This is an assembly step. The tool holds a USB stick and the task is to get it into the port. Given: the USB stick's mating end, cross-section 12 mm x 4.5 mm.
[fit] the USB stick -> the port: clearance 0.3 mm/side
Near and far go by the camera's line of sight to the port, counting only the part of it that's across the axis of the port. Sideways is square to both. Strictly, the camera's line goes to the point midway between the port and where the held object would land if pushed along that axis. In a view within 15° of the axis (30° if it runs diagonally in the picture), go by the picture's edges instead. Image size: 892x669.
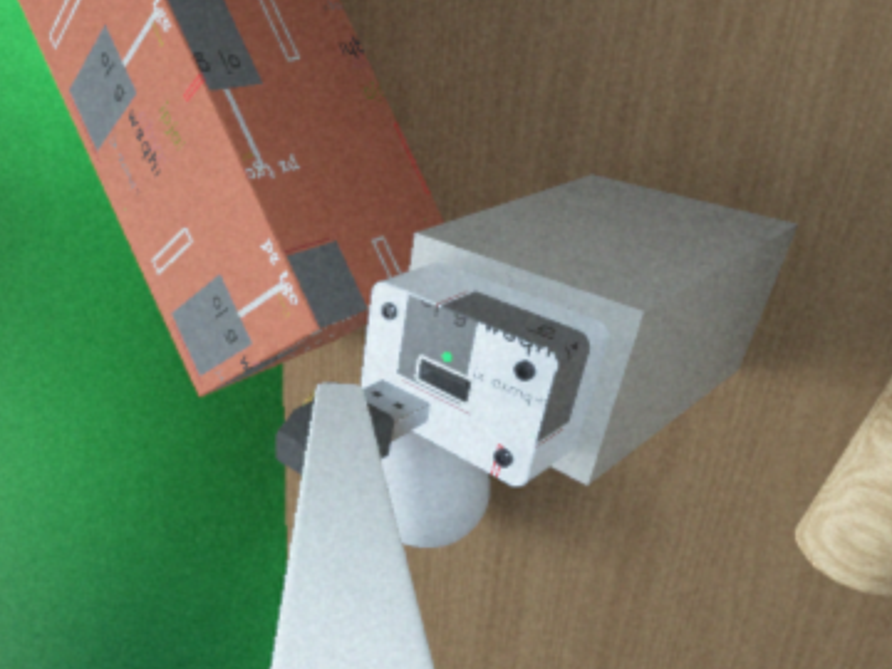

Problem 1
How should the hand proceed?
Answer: It's lined up and straight, so slide it straight in.
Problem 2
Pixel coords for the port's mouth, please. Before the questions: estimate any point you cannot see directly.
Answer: (443, 380)
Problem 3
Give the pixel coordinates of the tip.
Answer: (405, 400)
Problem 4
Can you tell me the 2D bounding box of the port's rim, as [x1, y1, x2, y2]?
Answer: [417, 357, 472, 403]
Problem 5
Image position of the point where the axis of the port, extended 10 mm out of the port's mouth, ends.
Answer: (412, 395)
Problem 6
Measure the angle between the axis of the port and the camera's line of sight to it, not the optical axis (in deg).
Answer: 42
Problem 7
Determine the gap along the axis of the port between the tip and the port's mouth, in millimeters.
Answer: 12.2
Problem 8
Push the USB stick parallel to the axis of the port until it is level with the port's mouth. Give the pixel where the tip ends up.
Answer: (443, 380)
